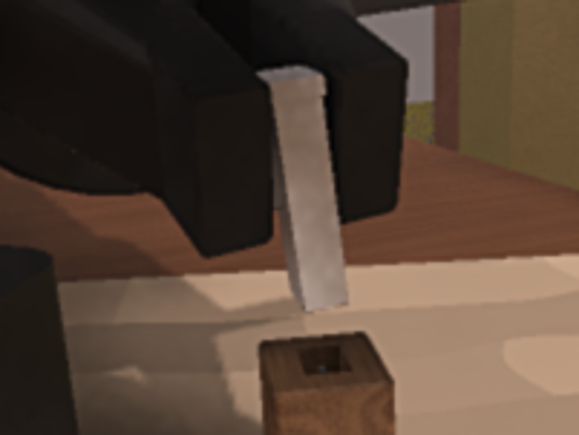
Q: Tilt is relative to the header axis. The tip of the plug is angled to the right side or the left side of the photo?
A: It is angled to the right side.
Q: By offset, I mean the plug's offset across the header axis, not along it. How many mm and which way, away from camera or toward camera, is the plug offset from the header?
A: 1.4 mm toward the camera.
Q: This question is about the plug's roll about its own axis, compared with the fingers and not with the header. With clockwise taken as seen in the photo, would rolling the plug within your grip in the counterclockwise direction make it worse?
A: No
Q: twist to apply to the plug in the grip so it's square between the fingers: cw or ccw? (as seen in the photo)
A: ccw
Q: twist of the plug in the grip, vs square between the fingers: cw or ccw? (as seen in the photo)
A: cw
